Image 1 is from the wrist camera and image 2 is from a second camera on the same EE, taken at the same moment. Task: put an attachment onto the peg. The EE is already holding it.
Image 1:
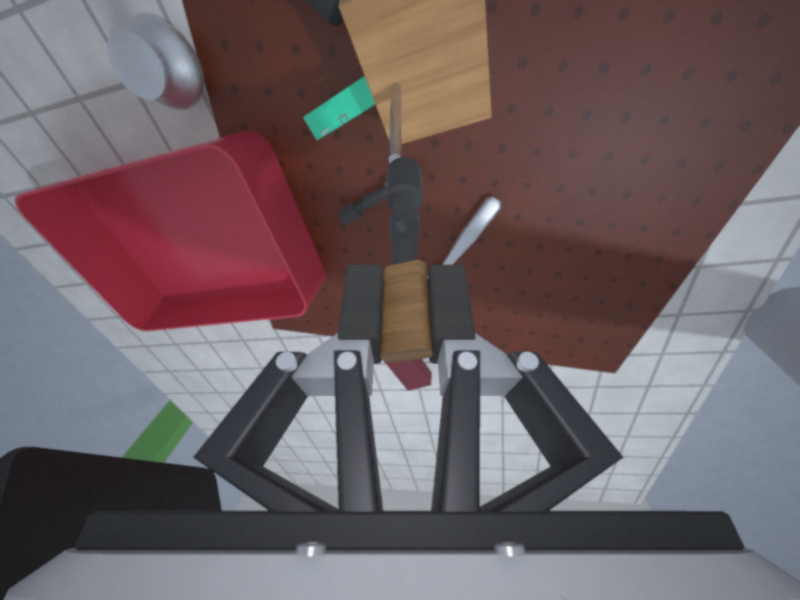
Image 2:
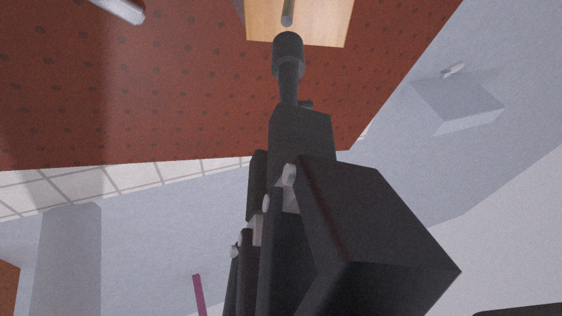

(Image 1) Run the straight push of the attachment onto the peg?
No. Tilt the attachment's back end 5 degrees away from the viewer, pivoting on its leading end. Move the attachment 4.0 mm to the left and 3.1 mm away from the viewer. Then push it straight on.
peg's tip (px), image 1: [395, 159]
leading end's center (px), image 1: [404, 172]
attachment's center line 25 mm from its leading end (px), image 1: [404, 210]
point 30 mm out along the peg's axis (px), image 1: [394, 207]
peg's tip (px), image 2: [286, 21]
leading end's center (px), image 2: [287, 45]
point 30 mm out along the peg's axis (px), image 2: [281, 57]
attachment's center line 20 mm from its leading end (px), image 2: [288, 72]
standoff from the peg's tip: 12.6 mm
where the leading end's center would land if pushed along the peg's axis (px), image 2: [289, 30]
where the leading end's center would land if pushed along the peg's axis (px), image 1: [403, 153]

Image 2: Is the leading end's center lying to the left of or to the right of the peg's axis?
right

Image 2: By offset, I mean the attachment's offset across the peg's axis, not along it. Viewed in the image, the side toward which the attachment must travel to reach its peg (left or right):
Left
